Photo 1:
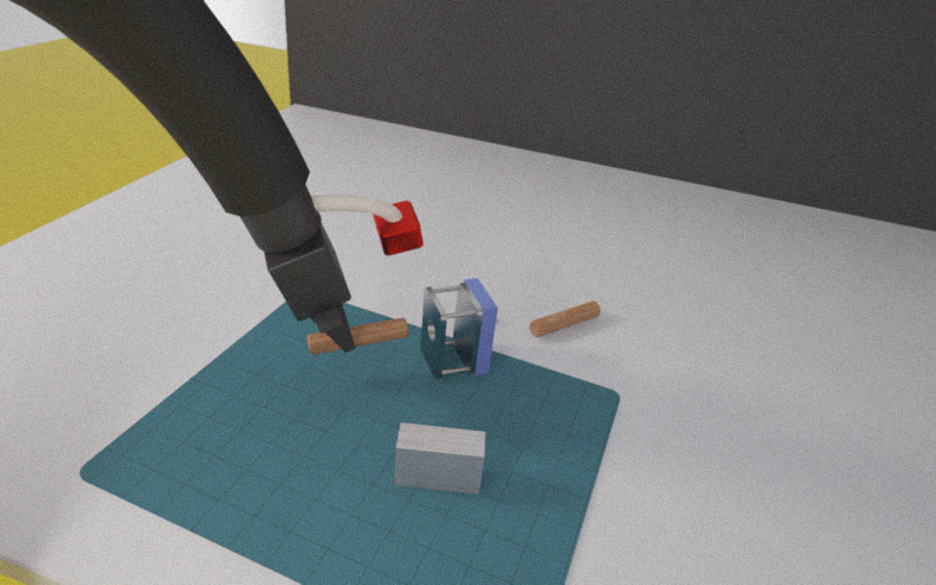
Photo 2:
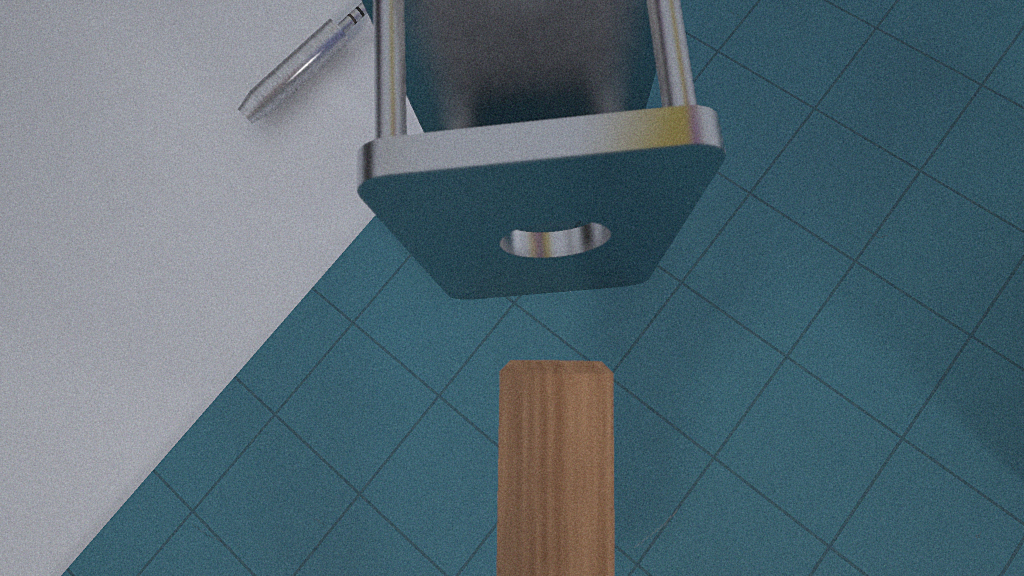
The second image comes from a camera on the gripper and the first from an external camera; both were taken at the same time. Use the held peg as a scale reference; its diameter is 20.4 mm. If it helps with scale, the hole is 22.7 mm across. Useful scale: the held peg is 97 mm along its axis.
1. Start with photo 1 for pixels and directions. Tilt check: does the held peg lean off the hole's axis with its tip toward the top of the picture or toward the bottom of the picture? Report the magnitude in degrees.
Up, 2°

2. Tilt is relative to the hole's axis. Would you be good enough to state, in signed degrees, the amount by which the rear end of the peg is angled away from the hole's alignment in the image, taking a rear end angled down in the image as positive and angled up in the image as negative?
+2°

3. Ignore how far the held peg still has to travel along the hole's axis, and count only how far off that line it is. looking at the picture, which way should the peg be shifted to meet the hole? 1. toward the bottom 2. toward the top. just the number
1

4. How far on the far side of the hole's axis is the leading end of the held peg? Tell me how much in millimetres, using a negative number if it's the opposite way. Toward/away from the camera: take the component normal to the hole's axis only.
-3.3

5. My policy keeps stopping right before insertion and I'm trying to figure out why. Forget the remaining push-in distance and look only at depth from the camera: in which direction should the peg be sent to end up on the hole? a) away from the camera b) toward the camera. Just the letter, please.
a

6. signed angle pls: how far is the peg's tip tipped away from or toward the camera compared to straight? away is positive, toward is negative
-8°

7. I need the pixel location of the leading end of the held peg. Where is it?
[407, 327]

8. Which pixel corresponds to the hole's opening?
[431, 330]

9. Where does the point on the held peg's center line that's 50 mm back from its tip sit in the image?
[357, 336]

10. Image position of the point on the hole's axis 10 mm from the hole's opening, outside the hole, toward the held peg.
[421, 332]

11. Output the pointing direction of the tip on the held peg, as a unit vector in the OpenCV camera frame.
[0.97, -0.17, 0.20]

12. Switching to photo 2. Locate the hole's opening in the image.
[555, 240]

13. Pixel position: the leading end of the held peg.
[555, 360]

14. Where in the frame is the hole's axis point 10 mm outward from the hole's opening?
[559, 287]

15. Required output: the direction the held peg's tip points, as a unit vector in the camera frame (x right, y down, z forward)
[0.01, -0.99, 0.11]

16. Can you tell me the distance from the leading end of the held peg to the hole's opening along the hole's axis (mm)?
25.4 mm

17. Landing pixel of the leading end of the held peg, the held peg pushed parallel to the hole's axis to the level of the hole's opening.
[544, 228]

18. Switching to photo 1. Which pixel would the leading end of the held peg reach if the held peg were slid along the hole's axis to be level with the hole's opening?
[431, 323]
